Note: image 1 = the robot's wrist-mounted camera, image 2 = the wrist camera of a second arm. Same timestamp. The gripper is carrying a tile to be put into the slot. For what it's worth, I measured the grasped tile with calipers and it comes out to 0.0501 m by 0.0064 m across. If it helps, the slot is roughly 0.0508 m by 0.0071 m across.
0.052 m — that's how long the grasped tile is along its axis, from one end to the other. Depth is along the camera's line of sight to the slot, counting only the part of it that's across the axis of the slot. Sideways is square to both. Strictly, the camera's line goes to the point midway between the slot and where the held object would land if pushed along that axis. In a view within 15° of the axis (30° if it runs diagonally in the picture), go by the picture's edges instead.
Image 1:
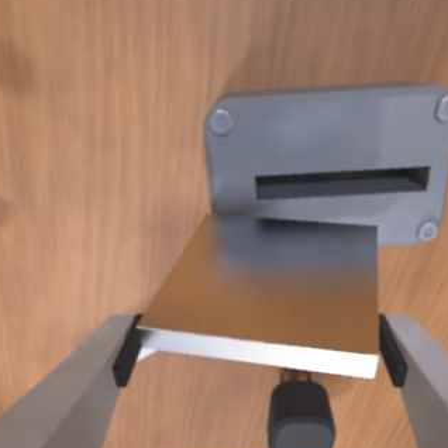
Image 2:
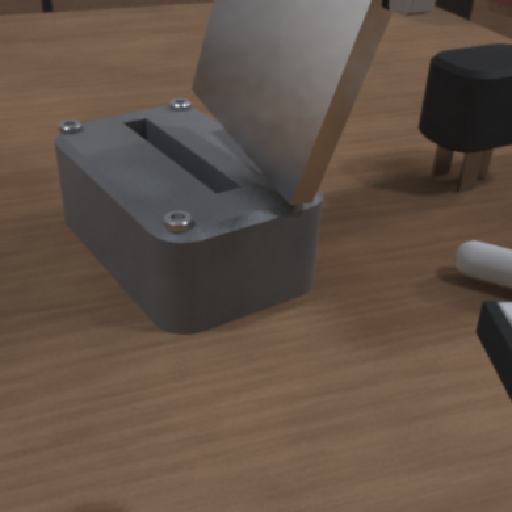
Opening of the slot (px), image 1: [341, 183]
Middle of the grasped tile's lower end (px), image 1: [288, 229]
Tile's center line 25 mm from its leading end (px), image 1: [274, 277]
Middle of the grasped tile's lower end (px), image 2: [247, 142]
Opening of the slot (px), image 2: [177, 151]
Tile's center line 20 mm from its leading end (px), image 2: [272, 66]
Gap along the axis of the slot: 6.0 mm
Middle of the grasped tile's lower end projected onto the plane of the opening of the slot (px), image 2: [246, 165]
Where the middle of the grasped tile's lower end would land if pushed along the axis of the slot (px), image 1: [287, 222]
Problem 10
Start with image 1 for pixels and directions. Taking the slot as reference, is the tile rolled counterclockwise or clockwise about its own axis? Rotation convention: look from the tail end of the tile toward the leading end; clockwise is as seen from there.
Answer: Clockwise
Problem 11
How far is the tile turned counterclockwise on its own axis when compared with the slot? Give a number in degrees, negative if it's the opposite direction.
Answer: -2
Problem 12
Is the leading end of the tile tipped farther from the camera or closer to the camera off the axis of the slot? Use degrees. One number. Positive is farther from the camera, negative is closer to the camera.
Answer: -3
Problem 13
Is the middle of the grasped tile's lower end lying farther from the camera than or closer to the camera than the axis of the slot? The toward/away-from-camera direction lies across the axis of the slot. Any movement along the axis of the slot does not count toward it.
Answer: Farther
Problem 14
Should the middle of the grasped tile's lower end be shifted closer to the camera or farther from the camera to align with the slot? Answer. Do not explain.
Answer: Closer
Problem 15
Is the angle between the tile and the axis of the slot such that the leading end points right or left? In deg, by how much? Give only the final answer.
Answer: 15° right
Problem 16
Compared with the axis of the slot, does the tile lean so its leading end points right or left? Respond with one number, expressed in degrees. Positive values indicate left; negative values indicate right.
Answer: -15
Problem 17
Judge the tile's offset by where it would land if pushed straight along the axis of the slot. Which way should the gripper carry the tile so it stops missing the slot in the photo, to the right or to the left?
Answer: It should carry it to the right.
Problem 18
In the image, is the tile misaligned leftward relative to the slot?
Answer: Yes
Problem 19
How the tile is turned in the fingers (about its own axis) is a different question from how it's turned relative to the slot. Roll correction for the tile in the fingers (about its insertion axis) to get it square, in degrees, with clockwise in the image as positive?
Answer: 2°
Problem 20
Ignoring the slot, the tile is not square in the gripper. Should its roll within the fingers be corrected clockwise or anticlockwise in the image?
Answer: Clockwise
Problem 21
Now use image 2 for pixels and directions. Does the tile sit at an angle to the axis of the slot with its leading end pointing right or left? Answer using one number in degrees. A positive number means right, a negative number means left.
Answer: -14
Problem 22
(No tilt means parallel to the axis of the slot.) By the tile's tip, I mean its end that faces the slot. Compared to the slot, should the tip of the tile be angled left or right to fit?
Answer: Right.
